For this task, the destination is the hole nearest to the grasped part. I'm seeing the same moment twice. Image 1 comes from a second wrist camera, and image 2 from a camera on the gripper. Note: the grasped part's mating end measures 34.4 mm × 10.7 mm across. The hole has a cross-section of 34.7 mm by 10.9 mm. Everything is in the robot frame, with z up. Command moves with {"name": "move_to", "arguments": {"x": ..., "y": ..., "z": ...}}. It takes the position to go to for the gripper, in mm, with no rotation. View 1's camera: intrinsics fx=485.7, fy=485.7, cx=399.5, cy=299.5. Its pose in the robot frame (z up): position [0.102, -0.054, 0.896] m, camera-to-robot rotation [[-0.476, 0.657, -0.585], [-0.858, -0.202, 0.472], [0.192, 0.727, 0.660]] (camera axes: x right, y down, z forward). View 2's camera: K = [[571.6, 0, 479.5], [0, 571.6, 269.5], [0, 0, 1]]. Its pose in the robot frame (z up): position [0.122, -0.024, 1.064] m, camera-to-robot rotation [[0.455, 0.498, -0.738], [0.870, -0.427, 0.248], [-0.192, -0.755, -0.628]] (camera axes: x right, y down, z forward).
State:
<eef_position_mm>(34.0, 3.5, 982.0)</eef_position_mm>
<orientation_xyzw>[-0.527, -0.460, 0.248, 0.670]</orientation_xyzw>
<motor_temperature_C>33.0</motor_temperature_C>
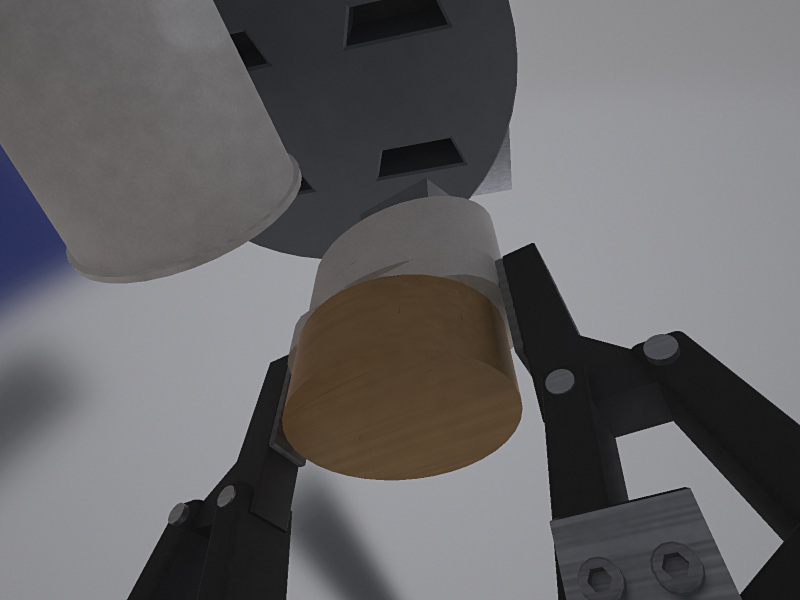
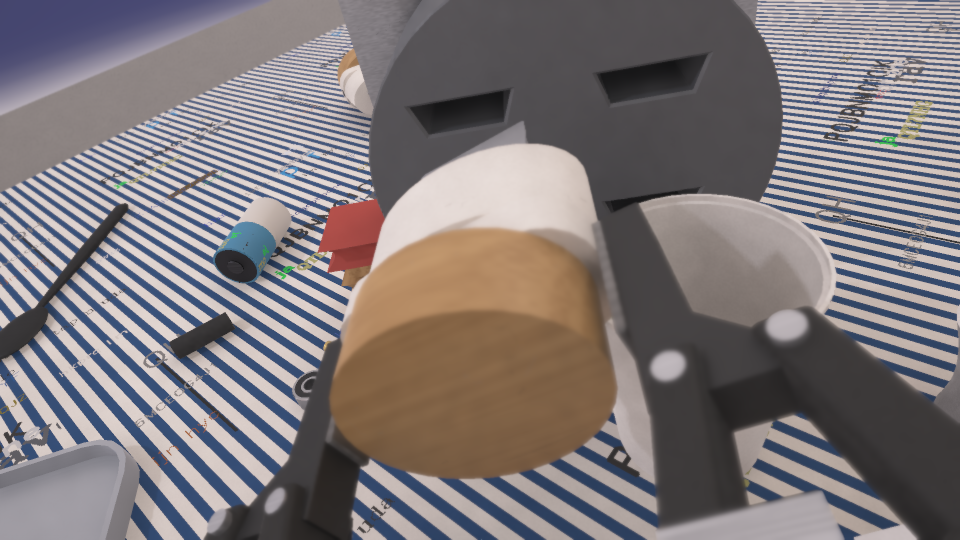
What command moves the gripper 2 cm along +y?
{"name": "move_to", "arguments": {"x": 34.0, "y": 23.5, "z": 982.0}}

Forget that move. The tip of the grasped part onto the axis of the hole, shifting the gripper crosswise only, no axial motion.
{"name": "move_to", "arguments": {"x": 30.6, "y": -2.6, "z": 982.2}}
